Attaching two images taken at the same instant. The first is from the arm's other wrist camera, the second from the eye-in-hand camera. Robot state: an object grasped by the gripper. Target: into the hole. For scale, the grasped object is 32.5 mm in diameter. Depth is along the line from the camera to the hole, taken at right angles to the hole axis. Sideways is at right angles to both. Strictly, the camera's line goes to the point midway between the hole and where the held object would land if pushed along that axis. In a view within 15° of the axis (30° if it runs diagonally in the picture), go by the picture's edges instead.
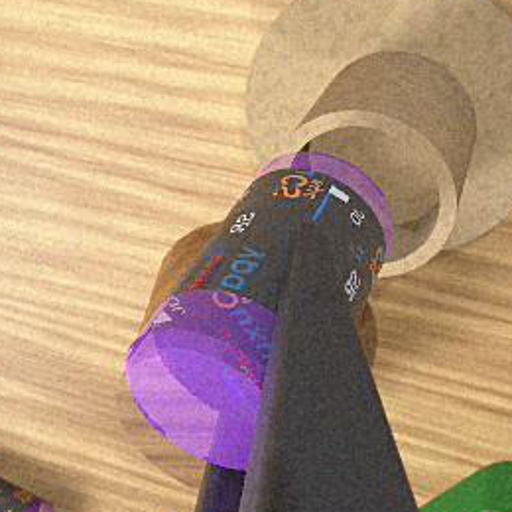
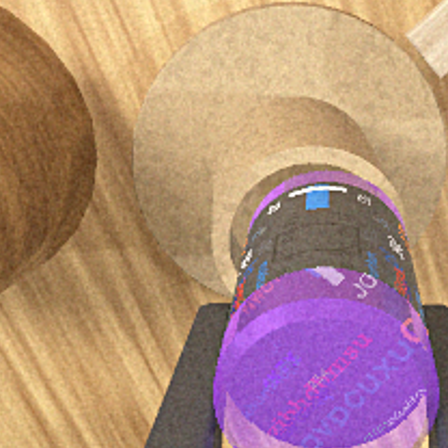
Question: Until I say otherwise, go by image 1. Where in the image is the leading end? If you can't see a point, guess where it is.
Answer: (323, 211)

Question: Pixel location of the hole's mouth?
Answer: (360, 198)

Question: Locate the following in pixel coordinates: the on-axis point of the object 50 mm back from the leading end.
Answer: (226, 377)

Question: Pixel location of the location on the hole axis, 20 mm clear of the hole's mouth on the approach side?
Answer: (339, 243)

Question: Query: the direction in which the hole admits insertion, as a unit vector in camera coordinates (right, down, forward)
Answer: [0.33, -0.51, 0.79]

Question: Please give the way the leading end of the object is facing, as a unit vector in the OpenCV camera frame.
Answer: [0.38, -0.59, 0.71]

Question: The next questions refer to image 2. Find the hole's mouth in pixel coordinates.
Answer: (310, 240)

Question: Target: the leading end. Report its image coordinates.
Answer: (327, 242)

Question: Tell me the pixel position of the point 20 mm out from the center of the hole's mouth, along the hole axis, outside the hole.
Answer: (320, 281)

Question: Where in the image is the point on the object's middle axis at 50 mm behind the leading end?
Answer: (326, 376)

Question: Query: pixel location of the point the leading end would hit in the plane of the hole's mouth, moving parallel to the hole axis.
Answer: (319, 214)

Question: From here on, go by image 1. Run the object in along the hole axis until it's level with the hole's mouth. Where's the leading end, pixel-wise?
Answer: (340, 180)

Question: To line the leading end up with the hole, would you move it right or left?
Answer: right

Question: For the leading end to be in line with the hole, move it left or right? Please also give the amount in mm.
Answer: right, 6.1 mm

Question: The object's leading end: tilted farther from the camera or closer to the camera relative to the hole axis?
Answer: closer

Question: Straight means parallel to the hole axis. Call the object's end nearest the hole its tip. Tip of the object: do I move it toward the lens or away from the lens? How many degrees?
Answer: Away from the lens, 7.0°

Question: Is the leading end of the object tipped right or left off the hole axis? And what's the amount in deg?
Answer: right, 1.1 deg

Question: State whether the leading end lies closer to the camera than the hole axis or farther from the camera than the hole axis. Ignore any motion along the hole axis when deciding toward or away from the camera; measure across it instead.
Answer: closer

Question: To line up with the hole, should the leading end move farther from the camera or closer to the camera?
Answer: farther
